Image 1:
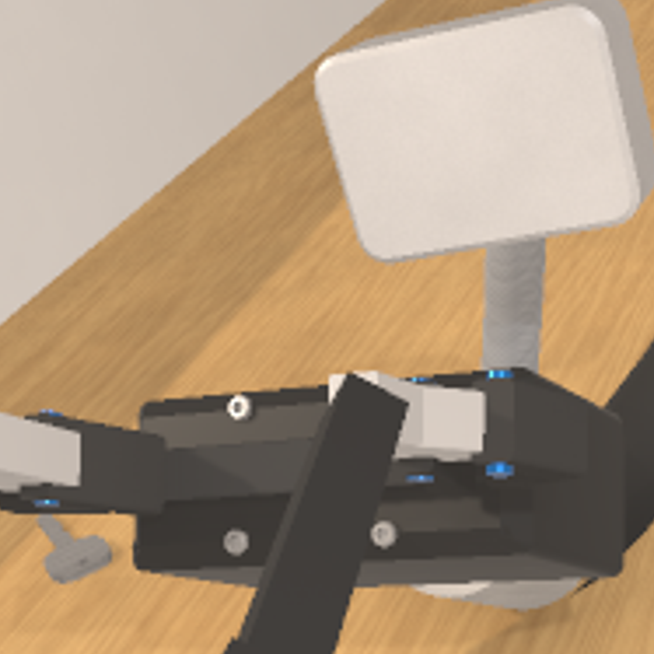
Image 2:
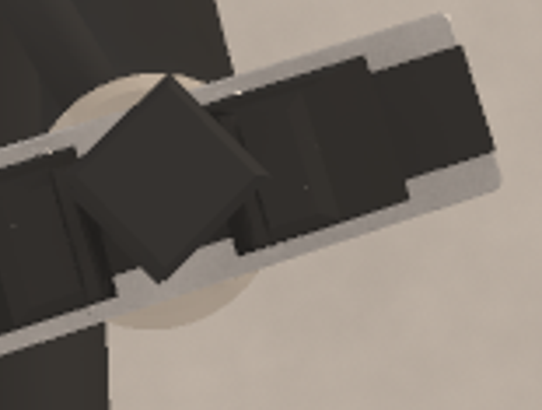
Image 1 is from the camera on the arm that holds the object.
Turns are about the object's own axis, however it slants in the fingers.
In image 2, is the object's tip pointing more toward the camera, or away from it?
Toward
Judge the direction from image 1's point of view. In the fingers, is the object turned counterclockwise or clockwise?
Clockwise
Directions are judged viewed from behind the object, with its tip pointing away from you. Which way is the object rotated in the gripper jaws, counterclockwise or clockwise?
Clockwise
